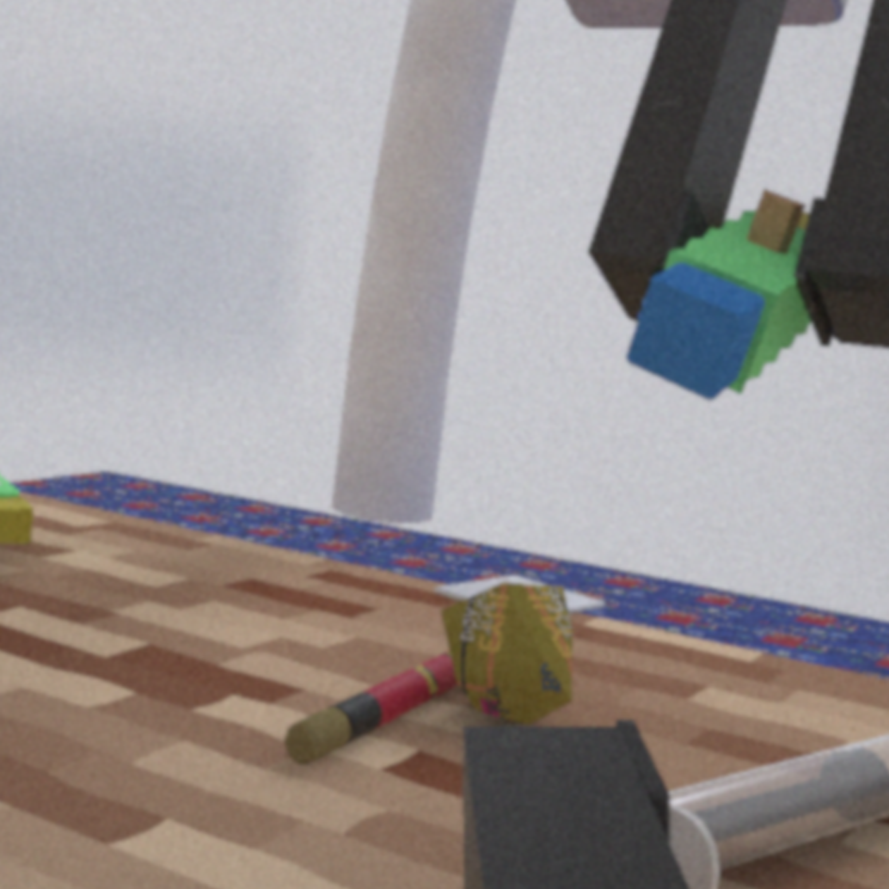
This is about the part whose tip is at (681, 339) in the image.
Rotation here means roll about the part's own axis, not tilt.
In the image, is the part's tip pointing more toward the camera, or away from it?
Toward

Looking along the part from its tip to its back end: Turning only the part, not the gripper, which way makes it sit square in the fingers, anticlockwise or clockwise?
Anticlockwise

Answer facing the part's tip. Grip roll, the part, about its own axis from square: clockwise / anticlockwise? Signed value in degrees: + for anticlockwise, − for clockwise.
-19
